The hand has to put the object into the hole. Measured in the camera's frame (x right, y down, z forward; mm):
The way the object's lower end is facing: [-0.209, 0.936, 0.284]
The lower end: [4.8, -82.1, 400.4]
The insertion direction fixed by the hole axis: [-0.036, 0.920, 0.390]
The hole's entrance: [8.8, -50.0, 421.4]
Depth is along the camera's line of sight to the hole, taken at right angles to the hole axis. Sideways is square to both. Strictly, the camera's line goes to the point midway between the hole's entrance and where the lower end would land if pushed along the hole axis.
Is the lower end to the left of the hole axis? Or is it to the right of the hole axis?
left
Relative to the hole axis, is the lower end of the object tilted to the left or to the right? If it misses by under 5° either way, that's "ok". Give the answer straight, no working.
left
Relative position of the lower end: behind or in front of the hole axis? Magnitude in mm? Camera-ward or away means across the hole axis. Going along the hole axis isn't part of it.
in front, 6.9 mm
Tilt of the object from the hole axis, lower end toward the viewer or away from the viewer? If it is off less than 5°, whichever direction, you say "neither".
toward
